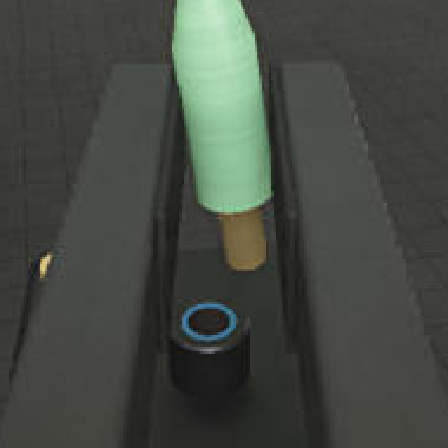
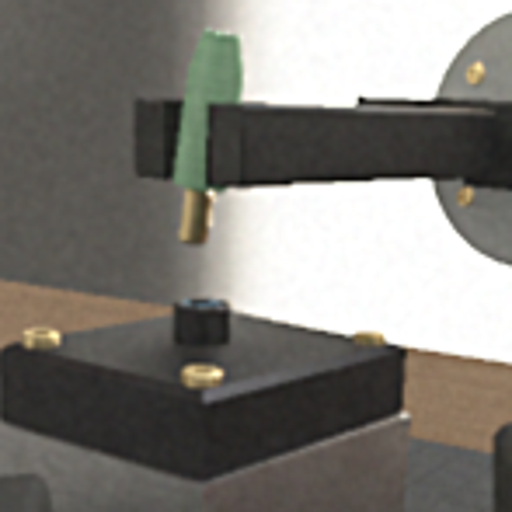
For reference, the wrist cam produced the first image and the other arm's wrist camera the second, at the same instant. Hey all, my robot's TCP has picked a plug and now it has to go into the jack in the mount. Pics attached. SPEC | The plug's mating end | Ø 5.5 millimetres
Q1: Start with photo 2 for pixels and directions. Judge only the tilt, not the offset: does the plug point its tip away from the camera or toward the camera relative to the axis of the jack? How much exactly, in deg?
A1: away, 4°

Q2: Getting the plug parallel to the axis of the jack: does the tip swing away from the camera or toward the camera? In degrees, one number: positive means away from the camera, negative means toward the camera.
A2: -4

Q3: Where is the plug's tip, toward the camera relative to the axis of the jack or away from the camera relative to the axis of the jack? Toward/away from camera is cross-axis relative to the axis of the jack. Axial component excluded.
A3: away

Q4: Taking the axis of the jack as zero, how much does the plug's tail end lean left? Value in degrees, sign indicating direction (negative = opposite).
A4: -7

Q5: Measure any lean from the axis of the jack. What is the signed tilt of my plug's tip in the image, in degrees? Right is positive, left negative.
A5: -7°
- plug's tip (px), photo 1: (247,261)
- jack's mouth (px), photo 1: (208,321)
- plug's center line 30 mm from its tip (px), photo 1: (215,54)
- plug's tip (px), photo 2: (192,243)
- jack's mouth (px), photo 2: (202,302)
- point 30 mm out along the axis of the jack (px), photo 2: (205,140)
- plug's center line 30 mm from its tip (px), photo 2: (215,82)
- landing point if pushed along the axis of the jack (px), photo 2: (191,297)
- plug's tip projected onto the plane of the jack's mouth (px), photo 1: (247,331)

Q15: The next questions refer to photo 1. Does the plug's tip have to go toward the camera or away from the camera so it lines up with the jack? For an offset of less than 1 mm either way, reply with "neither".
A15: away

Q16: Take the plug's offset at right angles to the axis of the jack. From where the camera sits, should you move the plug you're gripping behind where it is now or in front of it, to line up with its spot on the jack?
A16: Behind
